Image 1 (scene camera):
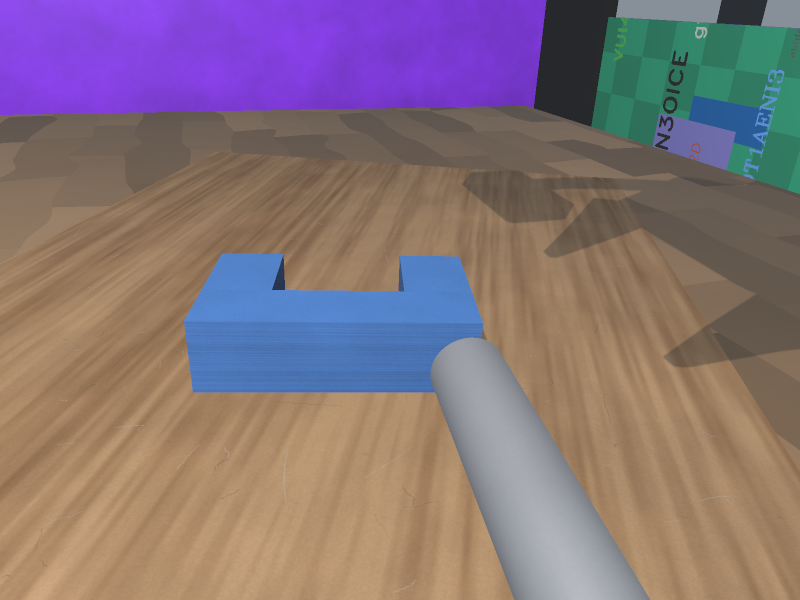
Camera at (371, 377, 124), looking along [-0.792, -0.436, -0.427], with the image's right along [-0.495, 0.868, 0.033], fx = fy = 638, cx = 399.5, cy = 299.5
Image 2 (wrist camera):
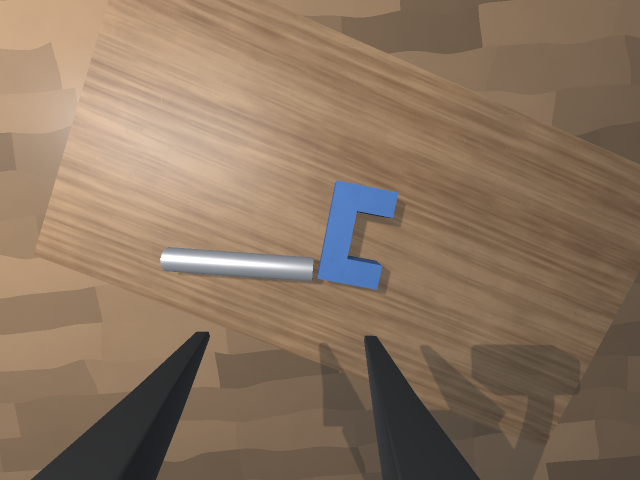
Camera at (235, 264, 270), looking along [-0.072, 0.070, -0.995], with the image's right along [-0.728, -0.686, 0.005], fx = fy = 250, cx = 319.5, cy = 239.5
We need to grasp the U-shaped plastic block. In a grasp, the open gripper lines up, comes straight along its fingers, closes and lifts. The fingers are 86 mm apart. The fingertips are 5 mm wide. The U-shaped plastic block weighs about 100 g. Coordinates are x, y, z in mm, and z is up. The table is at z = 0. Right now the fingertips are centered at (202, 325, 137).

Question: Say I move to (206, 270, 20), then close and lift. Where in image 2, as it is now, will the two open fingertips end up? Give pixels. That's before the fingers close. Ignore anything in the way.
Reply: (293, 238) and (378, 240)

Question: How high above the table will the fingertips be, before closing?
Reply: 20 mm

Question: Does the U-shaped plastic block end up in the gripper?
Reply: Yes

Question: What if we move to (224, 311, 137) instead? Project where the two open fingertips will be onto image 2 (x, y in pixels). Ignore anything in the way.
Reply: (195, 290) and (353, 294)

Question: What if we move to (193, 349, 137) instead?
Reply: (193, 374) and (346, 378)

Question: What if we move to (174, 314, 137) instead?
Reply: (259, 353) and (413, 357)

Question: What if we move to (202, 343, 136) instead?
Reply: (189, 354) and (341, 358)
